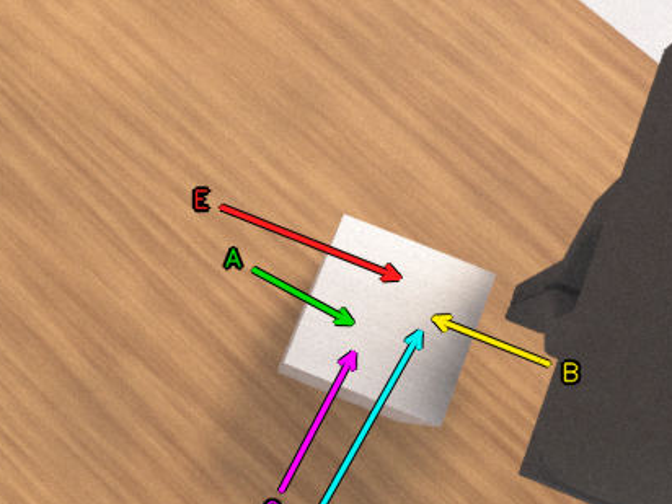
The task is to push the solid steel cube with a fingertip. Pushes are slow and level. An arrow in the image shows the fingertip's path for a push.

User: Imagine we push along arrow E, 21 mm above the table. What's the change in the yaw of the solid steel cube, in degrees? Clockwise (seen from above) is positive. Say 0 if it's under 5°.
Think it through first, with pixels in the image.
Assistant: The push goes from [222, 207] to [397, 277].
In the image, it goes mostly right.
The center of mass is at [373, 328].
The push's line passes above the center of mass.
Pushing right, above the center of mass, turns it clockwise.
Answer: 30
